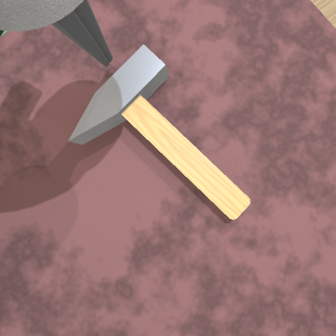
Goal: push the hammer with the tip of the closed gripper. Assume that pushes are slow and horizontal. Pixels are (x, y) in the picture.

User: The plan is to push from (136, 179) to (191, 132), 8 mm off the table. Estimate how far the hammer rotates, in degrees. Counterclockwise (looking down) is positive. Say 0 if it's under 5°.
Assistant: 29
